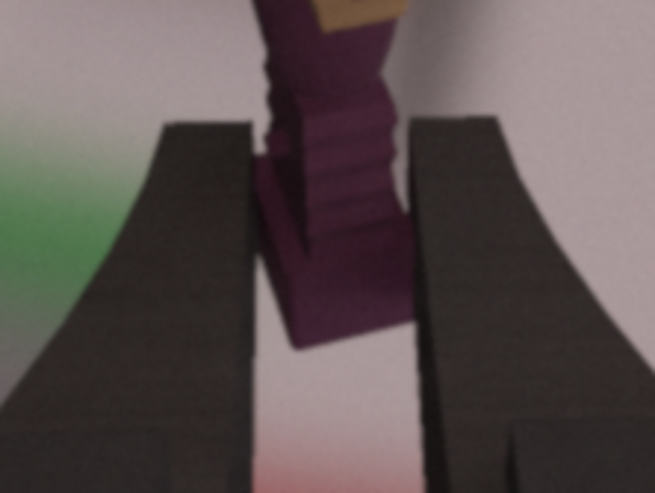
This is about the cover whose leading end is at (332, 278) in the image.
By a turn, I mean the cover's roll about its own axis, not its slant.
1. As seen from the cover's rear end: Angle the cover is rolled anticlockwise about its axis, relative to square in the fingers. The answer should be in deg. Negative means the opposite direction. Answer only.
+16
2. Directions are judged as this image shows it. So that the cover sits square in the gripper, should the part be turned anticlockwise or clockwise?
Clockwise
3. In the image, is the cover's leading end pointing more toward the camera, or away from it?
Away
